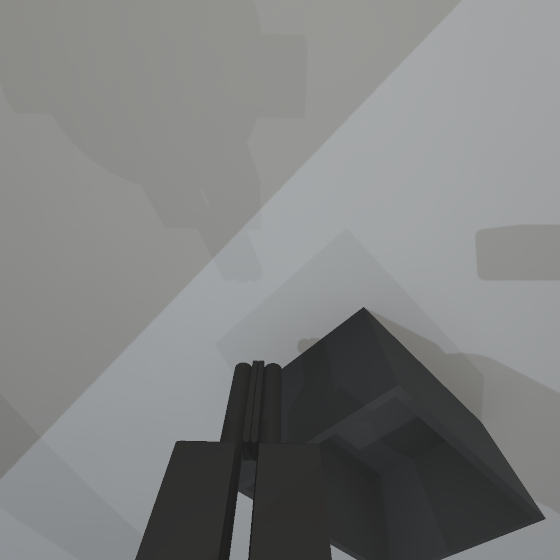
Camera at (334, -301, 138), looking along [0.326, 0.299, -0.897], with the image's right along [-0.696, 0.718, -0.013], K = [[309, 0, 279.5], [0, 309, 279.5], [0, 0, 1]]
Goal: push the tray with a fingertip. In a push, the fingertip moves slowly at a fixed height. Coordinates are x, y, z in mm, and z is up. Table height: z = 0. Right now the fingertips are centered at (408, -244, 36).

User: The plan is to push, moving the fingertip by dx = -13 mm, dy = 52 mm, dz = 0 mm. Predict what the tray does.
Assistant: It slides, and turns clockwise by about 10° (seen from above).
